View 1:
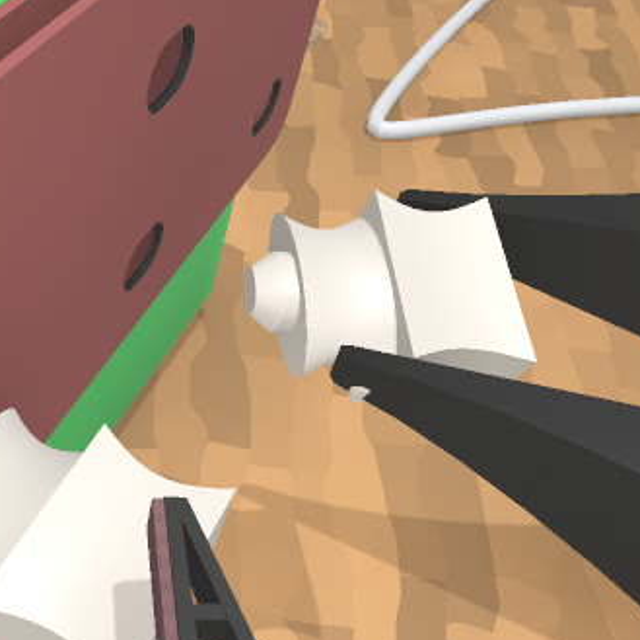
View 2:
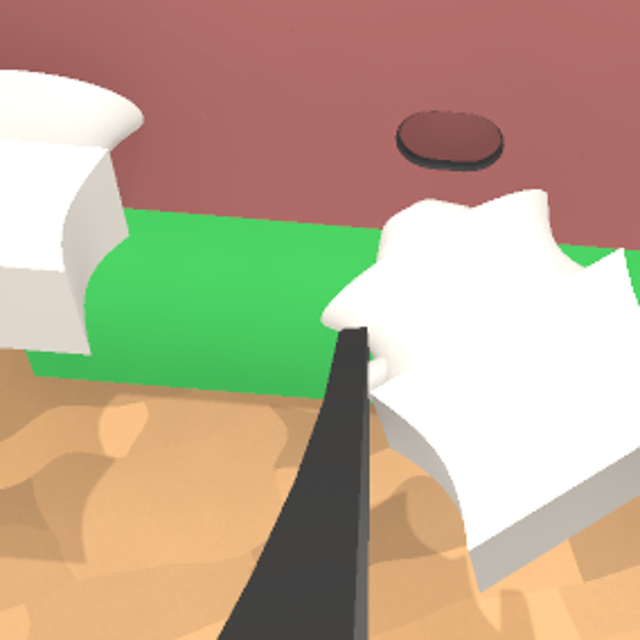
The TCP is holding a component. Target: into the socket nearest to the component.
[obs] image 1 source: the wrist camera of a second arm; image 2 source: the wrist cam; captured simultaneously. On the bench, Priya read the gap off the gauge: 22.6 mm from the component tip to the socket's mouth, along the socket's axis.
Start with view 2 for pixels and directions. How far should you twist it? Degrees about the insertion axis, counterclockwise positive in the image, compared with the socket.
-11
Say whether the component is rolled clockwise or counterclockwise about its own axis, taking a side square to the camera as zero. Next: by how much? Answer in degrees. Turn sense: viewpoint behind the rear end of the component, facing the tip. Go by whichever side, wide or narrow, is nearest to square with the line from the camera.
12 degrees clockwise
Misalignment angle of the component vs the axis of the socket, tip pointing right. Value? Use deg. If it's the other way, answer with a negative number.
-34
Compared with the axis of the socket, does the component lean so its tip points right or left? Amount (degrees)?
34 degrees left
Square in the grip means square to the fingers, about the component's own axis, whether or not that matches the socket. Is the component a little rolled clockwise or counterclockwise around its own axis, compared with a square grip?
Counterclockwise
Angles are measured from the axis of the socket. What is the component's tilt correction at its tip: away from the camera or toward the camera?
The tip needs 4° away from the camera.
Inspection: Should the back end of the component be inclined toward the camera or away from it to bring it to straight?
The back end should be inclined 4° toward the camera.
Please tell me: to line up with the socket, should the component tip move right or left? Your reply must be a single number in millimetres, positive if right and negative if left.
4
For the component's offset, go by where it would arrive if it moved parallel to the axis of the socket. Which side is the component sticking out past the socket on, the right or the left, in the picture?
left
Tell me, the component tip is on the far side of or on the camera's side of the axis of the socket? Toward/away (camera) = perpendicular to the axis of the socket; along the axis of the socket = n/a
Camera's side
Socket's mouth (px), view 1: (143, 256)
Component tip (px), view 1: (249, 290)
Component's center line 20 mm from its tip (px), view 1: (356, 295)
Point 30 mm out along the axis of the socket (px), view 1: (288, 318)
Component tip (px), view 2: (410, 220)
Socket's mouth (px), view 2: (449, 142)
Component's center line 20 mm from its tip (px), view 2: (490, 334)
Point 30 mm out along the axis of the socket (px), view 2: (436, 297)
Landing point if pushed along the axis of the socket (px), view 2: (422, 106)
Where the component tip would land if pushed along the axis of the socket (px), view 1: (136, 243)
